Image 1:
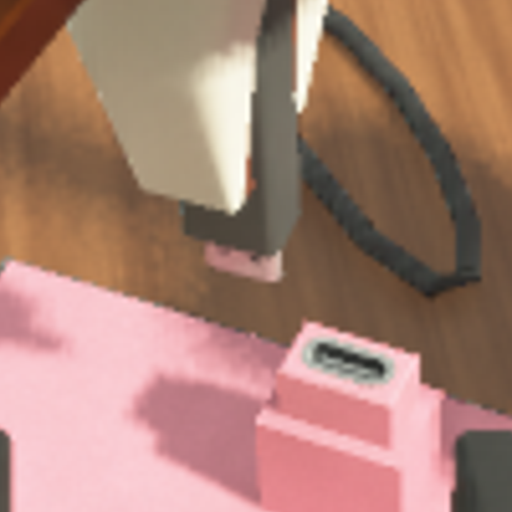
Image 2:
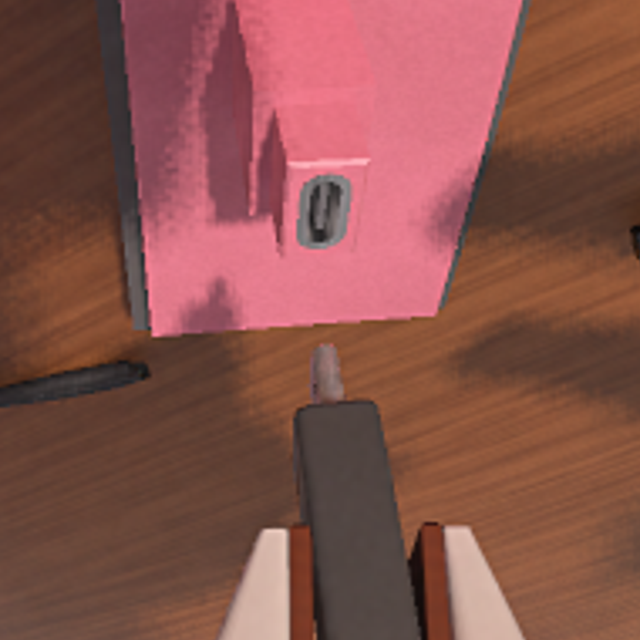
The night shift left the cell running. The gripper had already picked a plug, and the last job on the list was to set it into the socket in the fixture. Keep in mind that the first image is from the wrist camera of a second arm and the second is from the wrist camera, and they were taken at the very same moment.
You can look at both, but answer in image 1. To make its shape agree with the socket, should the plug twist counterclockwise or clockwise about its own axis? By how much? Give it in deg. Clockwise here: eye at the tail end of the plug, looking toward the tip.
Clockwise, 3°

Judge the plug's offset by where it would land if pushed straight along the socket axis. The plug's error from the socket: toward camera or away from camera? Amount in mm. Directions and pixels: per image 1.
Away from camera, 5.9 mm.

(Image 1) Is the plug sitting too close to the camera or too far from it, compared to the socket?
Too far

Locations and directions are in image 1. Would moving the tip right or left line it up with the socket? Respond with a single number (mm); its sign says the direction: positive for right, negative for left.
10.4

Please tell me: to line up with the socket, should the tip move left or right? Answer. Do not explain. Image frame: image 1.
Right

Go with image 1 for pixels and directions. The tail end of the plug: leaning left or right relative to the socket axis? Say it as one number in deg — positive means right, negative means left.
0
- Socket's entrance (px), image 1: [348, 361]
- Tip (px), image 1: [245, 267]
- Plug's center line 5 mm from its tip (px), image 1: [243, 236]
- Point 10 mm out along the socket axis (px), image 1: [346, 302]
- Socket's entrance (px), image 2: [323, 213]
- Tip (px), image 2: [322, 367]
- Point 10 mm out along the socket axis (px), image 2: [342, 296]
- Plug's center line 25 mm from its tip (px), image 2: [361, 606]
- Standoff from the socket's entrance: 9.7 mm
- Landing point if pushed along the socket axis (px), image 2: [307, 289]
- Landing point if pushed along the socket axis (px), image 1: [249, 325]
